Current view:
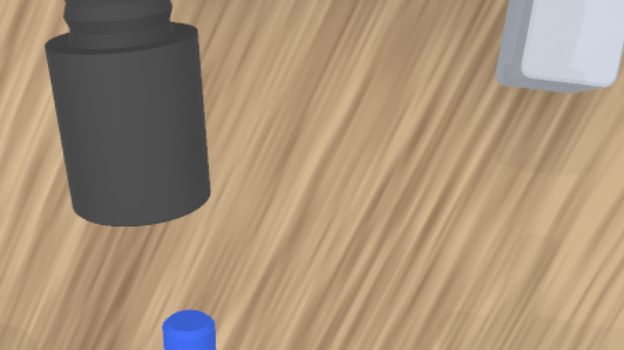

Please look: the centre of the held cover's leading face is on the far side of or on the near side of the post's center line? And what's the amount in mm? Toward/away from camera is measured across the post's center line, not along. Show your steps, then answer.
Leading end at x=142, y=199, post at x=188, y=320
Gap along the axis ≈ 18.1 mm
Pushed straight on, it lands at x=152, y=318
Its miss has a component of 4.8 px to the far side
Scale that way ≈ 3.71 px/mm
Offset = 4.8 / 3.71 = 1.3 mm
Answer: Far side, 1.3 mm
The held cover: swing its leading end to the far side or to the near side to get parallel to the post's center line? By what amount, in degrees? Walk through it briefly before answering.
If it were straight, the held cover would be seen about 67° from end-on
It's seen about 69° from end-on
Its tail end leans 69 - 67 = 2° to the far side, so its leading end points to the near side
Answer: Far side, 2°
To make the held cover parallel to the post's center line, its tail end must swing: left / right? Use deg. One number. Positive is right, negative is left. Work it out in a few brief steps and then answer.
Leading end at x=142, y=199
20 mm back along its center line: x=121, y=39
If it were straight, that would be at x=128, y=40
The difference has a component of 6.5 px left
At about 8.58 px/mm, that's 6.5 / 8.58 = 0.8 mm
Its tail end leans asin(0.8 / 20) = 2° that way, so its leading end points right
Answer: 2
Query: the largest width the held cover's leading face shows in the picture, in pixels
138 px
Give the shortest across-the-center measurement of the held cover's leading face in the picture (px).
50 px
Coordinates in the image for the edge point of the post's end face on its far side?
x=187, y=309
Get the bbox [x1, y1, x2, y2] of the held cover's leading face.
[73, 175, 210, 227]
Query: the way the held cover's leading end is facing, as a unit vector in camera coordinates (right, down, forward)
[0.08, 0.86, 0.51]
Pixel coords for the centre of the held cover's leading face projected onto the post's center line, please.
x=181, y=200
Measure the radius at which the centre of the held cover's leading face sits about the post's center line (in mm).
5.2 mm
